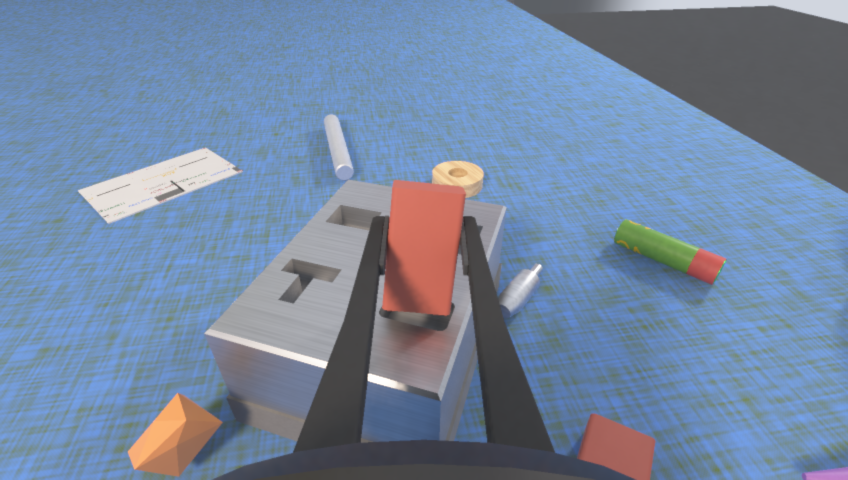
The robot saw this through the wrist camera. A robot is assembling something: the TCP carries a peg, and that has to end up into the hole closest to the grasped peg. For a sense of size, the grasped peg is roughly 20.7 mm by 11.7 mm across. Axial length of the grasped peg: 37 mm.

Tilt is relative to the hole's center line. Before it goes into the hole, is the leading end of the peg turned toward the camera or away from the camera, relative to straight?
toward
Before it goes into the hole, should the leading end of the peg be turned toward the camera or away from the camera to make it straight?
away
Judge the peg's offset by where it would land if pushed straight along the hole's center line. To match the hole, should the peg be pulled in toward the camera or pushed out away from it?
Pushed out
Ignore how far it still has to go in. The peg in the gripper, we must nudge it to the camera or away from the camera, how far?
Away from the camera, 1 mm.
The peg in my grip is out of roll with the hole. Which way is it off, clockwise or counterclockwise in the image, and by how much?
Counterclockwise, by 18°.
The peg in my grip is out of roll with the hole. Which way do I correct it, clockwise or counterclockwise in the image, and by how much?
Clockwise, by 18°.
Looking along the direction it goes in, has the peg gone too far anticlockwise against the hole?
Yes
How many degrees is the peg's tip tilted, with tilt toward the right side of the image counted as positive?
-6°
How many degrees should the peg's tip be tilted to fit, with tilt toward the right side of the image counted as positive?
6°
